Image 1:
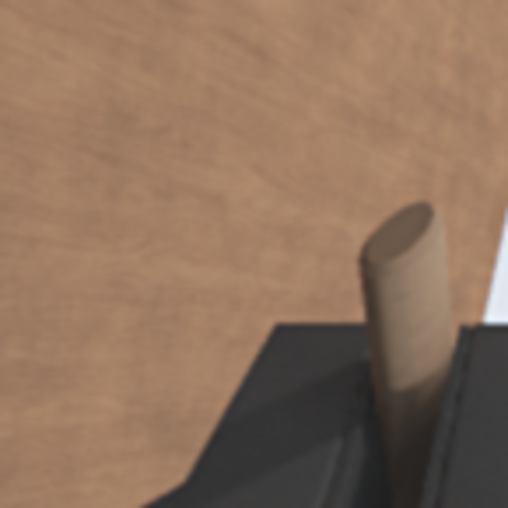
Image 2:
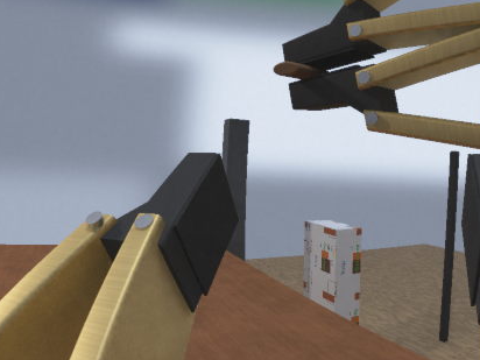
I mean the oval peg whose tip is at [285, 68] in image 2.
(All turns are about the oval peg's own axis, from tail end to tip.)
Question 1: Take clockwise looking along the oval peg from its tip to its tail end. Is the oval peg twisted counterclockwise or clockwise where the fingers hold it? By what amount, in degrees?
13 degrees clockwise
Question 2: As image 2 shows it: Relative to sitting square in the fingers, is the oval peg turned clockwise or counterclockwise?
Clockwise
